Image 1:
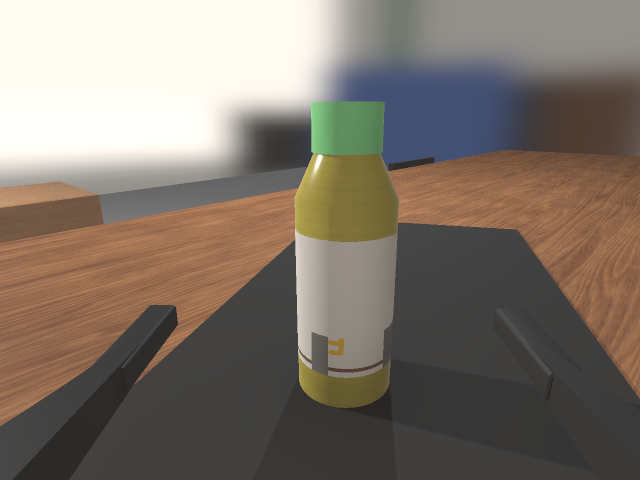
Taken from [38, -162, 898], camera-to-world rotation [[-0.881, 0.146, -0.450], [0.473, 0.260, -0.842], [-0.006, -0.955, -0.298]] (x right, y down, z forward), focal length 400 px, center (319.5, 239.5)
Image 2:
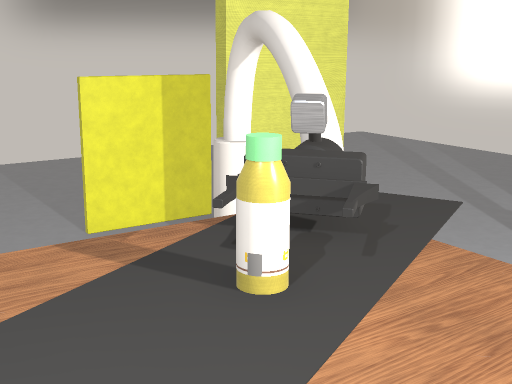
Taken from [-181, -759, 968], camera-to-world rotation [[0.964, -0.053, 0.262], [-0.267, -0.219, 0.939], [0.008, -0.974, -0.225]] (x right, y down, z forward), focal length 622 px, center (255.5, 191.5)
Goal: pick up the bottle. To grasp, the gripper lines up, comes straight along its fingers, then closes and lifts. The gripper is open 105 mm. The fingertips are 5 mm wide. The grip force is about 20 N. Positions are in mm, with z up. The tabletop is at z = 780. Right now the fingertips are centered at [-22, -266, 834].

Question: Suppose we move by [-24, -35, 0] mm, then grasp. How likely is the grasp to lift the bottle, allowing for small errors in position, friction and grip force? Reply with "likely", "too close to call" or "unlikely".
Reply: likely

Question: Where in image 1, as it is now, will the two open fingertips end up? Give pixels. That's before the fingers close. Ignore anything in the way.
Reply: [222, 268] and [464, 270]

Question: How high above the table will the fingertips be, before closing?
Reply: 55 mm

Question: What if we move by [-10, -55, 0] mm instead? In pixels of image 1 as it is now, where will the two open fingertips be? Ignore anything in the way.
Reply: [179, 260] and [407, 262]

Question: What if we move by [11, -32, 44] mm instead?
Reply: [117, 176] and [411, 176]

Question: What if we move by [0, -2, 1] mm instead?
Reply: [176, 310] and [489, 314]

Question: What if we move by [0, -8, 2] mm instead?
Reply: [173, 301] and [474, 304]
